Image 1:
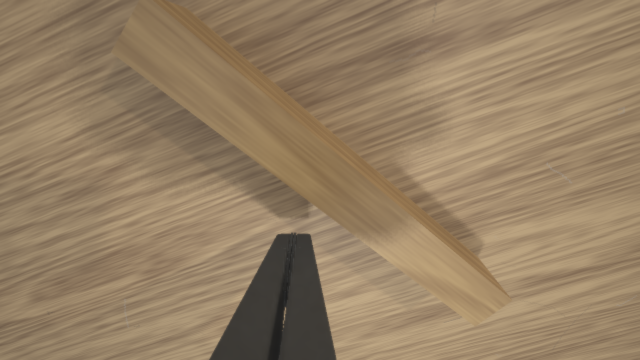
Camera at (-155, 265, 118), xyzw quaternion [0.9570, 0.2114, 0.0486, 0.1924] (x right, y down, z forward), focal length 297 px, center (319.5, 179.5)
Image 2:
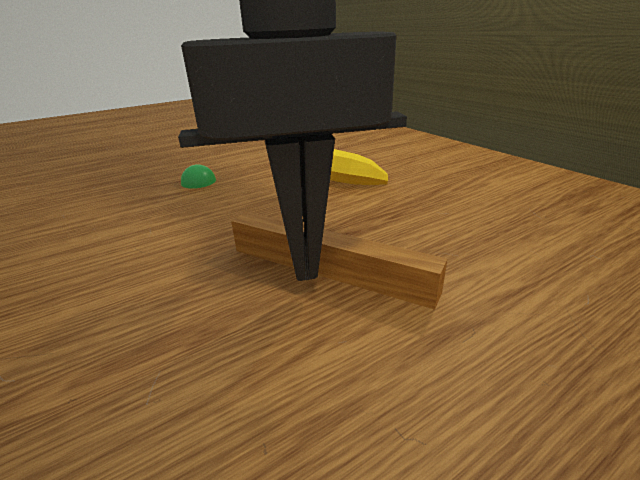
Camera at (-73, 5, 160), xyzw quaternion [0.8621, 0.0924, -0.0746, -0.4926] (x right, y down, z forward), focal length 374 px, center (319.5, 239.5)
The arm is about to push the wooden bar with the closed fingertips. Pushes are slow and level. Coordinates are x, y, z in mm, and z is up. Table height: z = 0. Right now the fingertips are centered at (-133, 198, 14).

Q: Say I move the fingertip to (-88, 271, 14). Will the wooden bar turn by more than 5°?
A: Yes.

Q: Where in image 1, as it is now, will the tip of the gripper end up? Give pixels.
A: (493, 124)

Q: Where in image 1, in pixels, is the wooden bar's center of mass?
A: (345, 182)

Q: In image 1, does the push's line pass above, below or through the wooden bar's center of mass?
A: Below it
